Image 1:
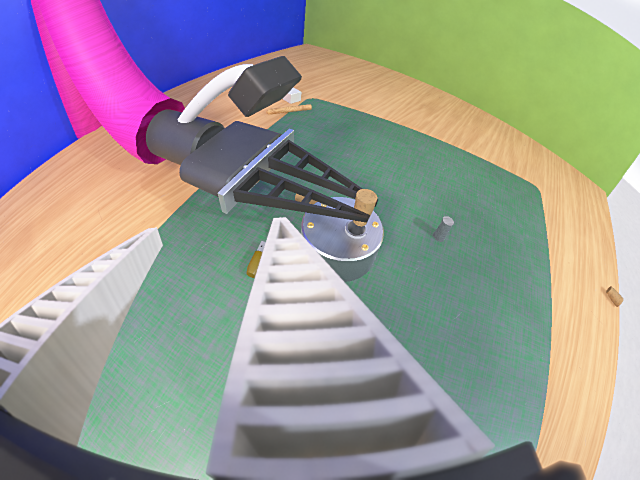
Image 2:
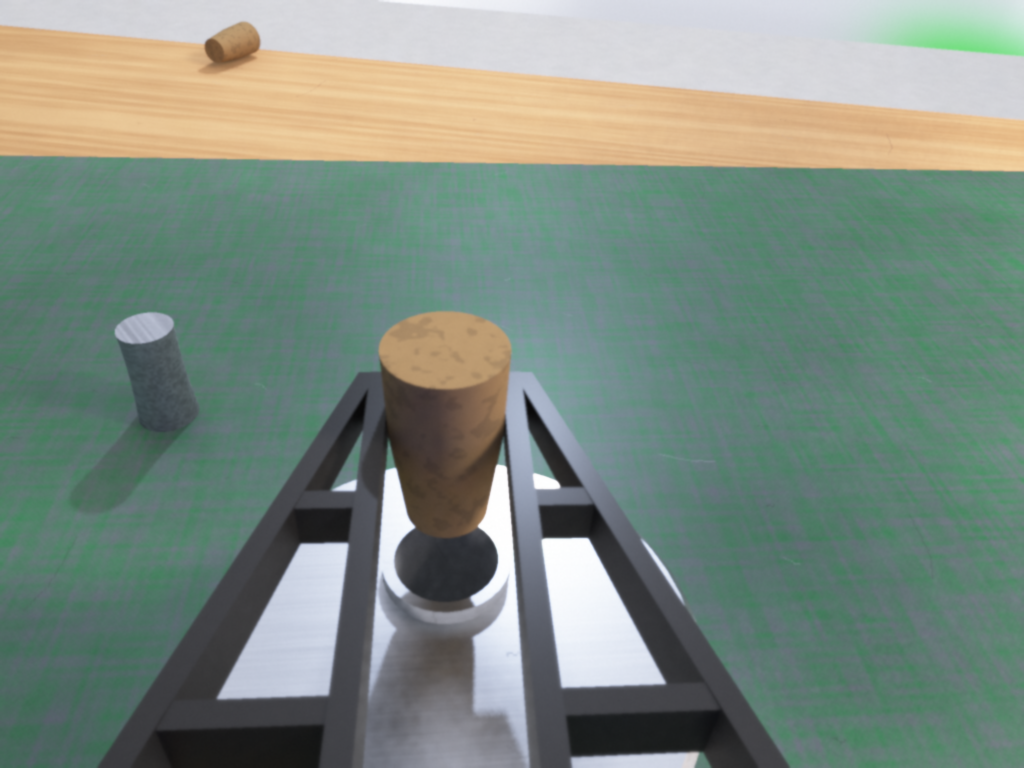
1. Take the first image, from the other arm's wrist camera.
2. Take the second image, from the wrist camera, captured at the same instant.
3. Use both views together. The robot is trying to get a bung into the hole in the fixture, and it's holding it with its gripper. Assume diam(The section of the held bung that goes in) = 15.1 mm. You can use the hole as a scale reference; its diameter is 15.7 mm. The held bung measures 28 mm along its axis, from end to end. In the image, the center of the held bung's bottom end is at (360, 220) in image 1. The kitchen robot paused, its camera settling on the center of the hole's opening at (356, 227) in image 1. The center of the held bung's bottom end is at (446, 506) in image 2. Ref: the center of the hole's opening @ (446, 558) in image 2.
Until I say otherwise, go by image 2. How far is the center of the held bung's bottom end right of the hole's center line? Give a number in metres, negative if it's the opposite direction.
0.000
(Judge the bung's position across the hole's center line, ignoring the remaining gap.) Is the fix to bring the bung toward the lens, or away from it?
Toward the lens, 1 mm.
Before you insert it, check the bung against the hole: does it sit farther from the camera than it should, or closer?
Farther
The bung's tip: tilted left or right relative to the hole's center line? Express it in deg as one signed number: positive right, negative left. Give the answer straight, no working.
0
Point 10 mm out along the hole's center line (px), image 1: (358, 219)
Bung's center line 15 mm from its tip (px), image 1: (363, 208)
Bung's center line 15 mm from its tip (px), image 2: (446, 428)
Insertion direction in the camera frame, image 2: [-0.05, 0.78, 0.62]
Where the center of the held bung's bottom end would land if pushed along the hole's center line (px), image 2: (447, 550)
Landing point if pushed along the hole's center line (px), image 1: (358, 228)
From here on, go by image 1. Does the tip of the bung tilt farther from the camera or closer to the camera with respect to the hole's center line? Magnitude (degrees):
0°
